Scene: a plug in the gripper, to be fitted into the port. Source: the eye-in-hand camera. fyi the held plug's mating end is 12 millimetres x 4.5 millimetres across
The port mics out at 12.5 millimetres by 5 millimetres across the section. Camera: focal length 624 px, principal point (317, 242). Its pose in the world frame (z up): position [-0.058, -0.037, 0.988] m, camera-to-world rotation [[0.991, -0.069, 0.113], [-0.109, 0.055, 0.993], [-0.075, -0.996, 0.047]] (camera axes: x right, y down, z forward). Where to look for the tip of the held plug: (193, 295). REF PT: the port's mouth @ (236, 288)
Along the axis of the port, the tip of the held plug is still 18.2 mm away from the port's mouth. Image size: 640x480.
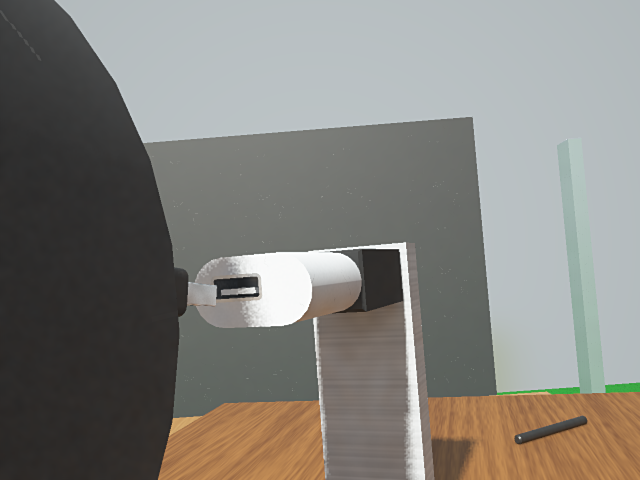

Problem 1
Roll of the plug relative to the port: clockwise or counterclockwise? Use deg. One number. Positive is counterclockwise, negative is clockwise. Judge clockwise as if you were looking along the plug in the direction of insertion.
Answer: -4
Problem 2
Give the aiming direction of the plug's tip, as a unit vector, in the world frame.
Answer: [0.48, 0.87, -0.12]
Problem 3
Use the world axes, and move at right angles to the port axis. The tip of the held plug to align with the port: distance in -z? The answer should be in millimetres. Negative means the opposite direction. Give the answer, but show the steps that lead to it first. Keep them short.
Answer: Move down in the image ≈ -0.6 mm, along [0.03, -0.02, -1.00]
Move away from the camera ≈ -0.5 mm, along [-0.88, 0.47, -0.04]
z: -0.6 × -1.0 + -0.5 × -0.04 = 0.6 mm
Answer: -0.6
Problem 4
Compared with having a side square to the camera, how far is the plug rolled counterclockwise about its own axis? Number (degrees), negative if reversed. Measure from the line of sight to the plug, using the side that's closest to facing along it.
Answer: 3
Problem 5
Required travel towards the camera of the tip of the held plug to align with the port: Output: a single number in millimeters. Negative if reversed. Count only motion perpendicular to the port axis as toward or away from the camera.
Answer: 0.5
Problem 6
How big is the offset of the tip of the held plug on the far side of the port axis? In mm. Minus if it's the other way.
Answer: 0.5
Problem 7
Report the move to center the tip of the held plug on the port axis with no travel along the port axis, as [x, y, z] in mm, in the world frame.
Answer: [0.4, -0.2, 0.6]
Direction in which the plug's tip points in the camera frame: [0.39, 0.13, 0.91]
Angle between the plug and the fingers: 15°
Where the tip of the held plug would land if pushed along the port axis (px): (234, 290)
